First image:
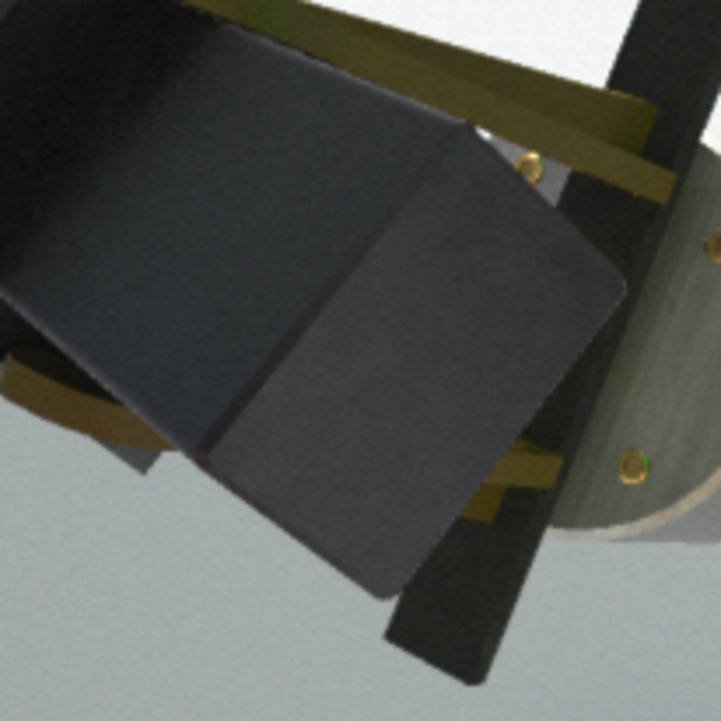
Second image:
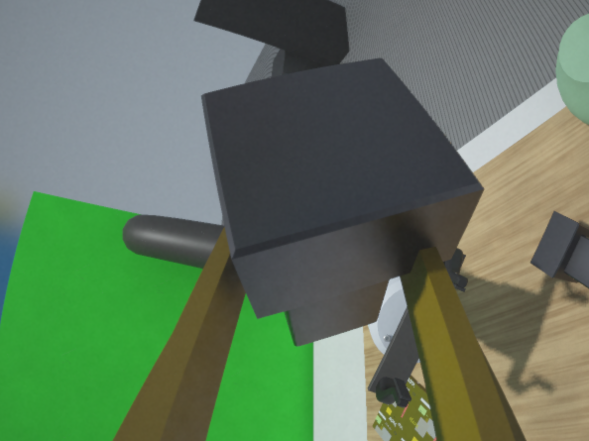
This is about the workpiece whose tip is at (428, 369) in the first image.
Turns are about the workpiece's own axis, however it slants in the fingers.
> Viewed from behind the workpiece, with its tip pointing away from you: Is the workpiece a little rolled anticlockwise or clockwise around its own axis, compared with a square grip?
Anticlockwise
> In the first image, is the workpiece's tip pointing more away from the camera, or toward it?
Toward
